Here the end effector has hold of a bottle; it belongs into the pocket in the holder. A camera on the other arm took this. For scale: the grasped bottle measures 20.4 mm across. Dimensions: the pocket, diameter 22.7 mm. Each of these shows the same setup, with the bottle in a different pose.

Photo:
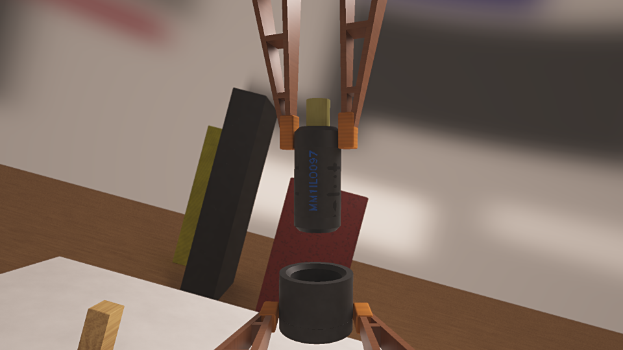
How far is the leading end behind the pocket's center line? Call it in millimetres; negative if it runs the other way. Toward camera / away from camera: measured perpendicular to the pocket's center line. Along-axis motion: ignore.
0.8
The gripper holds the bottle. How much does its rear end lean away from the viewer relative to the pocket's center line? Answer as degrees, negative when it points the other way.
0
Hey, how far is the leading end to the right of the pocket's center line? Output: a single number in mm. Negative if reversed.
0.3
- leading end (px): (317, 229)
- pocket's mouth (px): (316, 271)
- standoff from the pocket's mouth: 18.5 mm

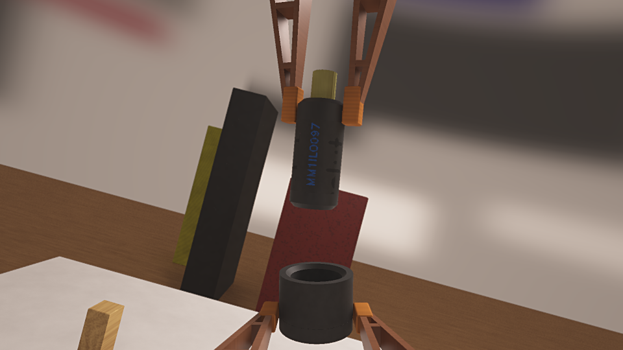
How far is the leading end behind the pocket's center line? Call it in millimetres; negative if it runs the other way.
-4.6
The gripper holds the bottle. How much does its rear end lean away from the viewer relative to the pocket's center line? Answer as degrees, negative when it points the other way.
0
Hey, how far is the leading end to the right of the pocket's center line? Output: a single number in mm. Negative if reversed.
-1.5
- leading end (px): (313, 207)
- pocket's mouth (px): (316, 271)
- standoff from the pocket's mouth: 29.0 mm

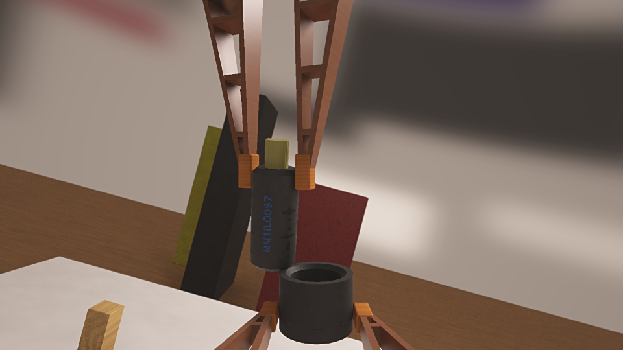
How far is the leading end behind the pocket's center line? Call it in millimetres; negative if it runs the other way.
7.8
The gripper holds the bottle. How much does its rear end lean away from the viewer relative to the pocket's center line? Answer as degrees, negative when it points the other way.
-9
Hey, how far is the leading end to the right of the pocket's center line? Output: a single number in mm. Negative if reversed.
-19.5
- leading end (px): (272, 263)
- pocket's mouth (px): (316, 271)
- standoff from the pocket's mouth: 1.8 mm

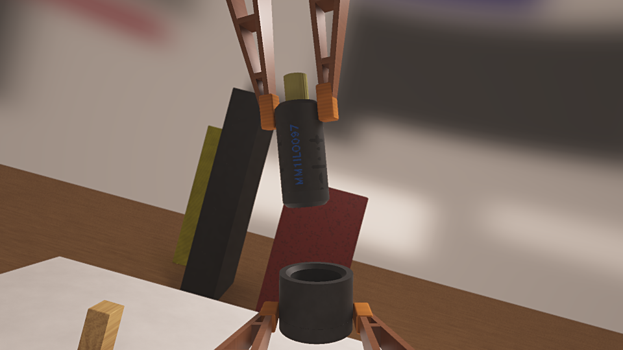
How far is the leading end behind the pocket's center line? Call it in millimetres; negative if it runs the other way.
-0.4
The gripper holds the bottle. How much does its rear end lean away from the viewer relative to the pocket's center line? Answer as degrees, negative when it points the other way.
2
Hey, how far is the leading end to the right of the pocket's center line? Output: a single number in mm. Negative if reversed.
-4.4
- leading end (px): (306, 205)
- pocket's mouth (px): (316, 271)
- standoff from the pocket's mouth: 29.2 mm

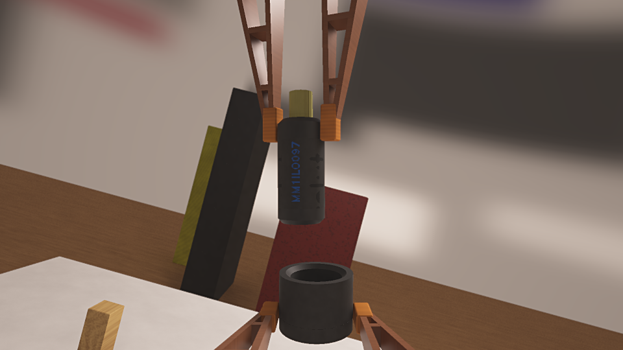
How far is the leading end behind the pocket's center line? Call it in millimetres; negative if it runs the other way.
-0.5
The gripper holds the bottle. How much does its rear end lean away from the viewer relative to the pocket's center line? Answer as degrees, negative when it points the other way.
2
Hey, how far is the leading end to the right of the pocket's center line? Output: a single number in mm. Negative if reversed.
-6.6
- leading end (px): (301, 222)
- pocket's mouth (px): (316, 271)
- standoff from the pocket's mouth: 21.8 mm

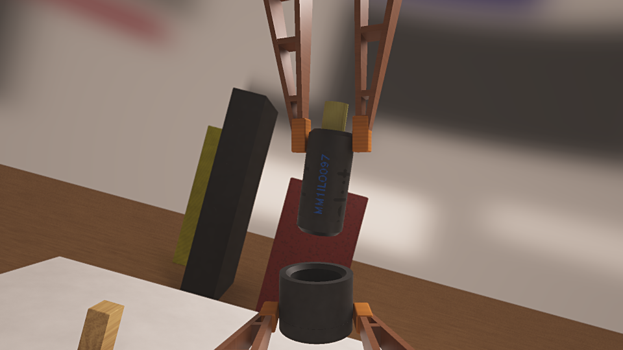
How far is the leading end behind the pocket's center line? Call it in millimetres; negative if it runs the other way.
2.4
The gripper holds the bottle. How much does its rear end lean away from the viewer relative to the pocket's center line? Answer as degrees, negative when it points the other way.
-3
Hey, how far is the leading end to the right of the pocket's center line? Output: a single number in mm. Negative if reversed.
1.0
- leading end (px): (318, 231)
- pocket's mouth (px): (316, 271)
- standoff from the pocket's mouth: 17.4 mm
